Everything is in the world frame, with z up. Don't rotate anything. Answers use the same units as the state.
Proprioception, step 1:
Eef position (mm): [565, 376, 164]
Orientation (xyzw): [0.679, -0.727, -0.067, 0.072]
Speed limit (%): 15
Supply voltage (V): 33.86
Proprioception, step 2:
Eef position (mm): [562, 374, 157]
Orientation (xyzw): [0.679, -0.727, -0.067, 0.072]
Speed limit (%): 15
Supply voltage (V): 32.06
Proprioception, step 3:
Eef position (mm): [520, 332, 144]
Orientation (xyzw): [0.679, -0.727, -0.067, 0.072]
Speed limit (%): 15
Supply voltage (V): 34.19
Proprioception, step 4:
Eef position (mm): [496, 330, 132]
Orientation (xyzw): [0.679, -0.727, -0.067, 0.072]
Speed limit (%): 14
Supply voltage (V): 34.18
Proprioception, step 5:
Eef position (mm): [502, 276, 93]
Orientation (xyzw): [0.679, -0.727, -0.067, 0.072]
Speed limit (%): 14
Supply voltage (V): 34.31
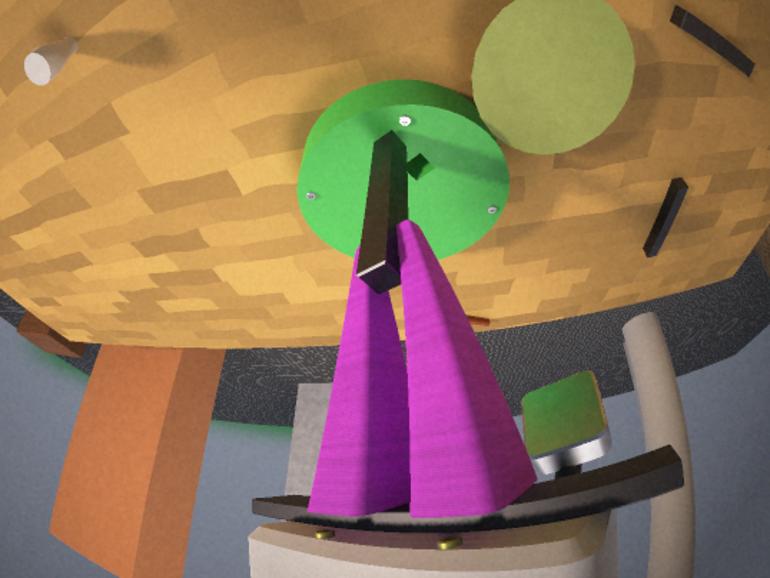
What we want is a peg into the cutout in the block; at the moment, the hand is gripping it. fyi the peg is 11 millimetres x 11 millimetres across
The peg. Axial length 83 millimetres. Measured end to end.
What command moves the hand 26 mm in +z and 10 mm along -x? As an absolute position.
[492, 276, 119]
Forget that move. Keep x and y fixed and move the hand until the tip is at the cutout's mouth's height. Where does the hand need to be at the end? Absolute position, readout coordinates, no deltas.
[502, 276, 91]
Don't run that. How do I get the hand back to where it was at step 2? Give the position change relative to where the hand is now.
[60, 98, 64]
